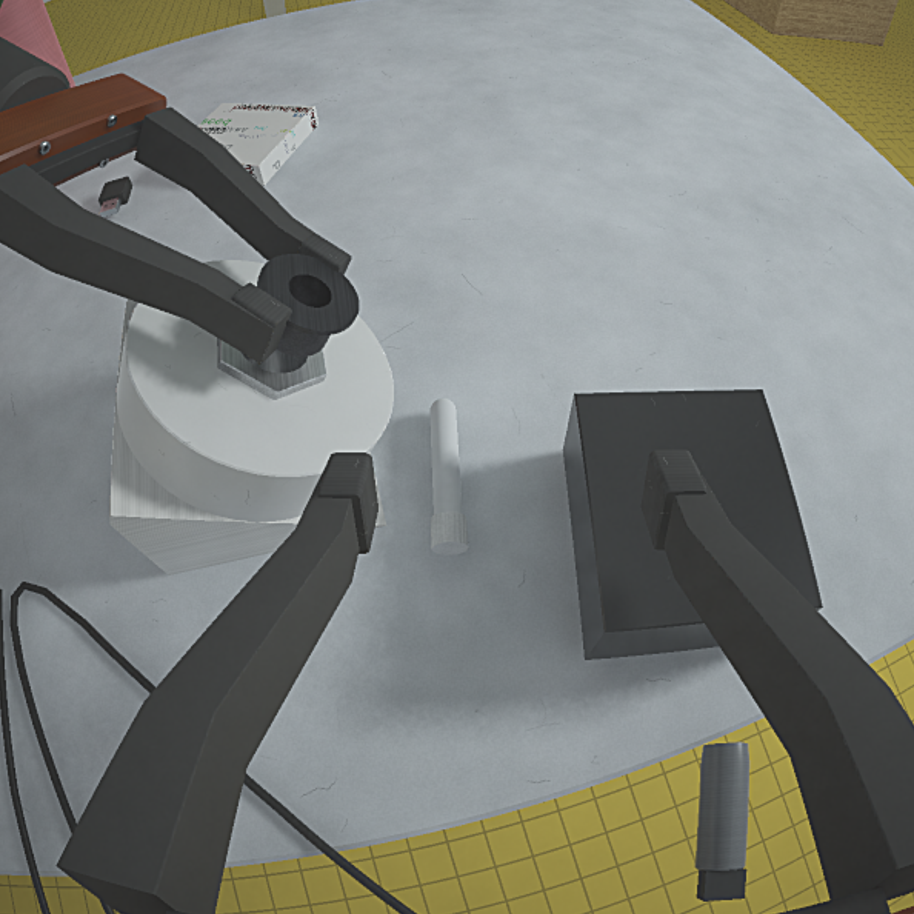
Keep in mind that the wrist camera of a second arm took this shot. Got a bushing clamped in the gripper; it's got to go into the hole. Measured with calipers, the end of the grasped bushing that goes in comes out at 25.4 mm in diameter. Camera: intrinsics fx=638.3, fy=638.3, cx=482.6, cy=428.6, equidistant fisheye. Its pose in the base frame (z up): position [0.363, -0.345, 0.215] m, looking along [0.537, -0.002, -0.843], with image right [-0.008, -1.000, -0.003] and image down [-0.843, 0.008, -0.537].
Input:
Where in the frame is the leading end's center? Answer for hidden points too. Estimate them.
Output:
(292, 327)
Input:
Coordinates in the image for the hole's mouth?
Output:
(272, 343)
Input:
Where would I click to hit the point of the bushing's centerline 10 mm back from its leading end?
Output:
(302, 306)
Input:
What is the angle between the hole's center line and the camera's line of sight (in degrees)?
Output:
46.5
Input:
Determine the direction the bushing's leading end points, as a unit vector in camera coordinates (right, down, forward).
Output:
[-0.52, 0.55, 0.65]
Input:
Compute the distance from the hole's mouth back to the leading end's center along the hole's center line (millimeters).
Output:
10.9
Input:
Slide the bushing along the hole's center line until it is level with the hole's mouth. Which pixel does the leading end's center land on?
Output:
(282, 349)
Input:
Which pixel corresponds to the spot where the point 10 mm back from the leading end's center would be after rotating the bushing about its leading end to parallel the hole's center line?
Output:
(301, 306)
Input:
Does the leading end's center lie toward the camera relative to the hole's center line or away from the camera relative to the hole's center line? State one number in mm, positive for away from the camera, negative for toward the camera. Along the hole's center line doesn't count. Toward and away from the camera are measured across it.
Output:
-0.6
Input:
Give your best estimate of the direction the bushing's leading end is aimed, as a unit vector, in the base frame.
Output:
[-0.11, 0.52, -0.85]
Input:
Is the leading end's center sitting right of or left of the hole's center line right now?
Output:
Right
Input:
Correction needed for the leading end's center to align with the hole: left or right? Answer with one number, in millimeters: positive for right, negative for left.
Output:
-4.0
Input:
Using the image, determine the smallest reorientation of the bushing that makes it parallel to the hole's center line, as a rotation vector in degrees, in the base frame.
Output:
[-1, 1, 1]
